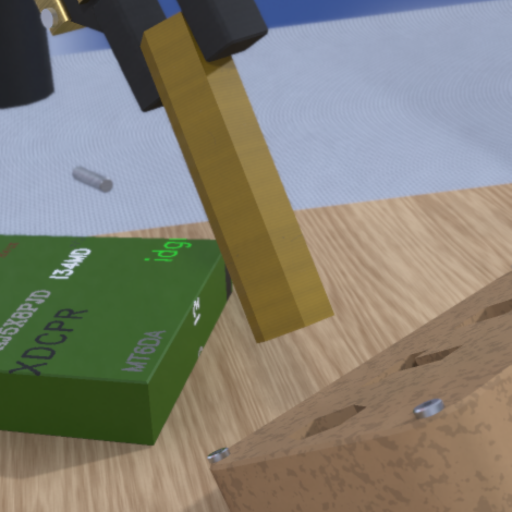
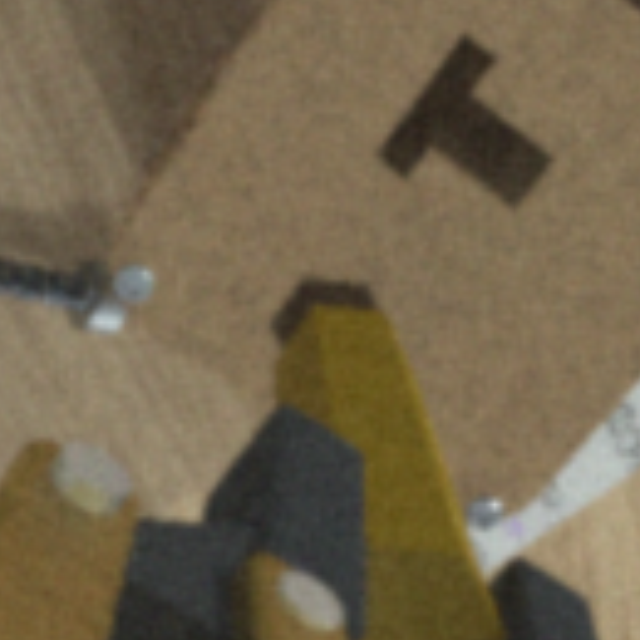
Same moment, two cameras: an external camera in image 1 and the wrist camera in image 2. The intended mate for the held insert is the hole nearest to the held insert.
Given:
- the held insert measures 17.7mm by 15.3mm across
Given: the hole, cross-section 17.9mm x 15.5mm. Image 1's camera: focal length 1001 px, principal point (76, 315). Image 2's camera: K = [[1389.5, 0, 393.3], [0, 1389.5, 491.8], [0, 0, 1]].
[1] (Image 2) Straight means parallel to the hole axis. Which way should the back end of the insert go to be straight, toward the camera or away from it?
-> Away from the camera, by 4°.
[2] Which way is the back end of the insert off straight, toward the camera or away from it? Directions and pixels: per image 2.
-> Toward the camera, by 4°.
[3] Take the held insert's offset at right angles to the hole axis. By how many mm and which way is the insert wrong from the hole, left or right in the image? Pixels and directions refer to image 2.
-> 1.9 mm right
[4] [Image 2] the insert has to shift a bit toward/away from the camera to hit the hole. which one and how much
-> away, 3.0 mm
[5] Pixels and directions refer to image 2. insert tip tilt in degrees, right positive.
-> -4
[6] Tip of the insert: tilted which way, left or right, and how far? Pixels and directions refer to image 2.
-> 4° to the left
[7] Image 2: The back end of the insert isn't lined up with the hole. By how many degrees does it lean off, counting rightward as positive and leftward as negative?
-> +4°
